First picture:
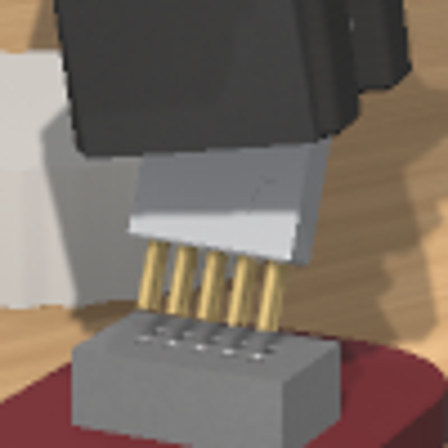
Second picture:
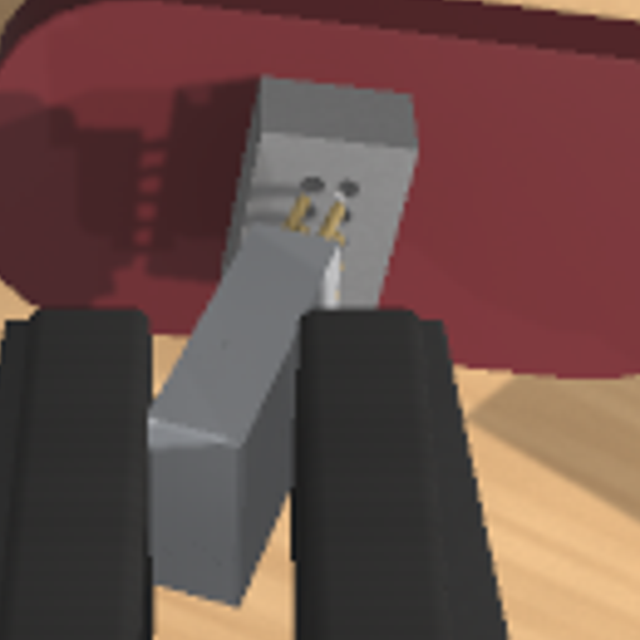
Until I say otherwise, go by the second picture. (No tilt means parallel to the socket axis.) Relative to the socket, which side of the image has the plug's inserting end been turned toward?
Right

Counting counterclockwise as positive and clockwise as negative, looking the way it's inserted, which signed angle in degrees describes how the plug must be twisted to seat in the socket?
-8.4°

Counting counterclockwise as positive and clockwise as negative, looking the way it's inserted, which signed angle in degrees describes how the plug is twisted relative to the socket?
8.4°

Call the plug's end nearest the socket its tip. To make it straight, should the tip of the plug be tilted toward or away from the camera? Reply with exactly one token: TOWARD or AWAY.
TOWARD

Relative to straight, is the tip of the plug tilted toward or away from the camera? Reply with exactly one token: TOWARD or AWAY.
AWAY

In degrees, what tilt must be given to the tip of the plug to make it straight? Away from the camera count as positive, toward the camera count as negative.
-6.0°
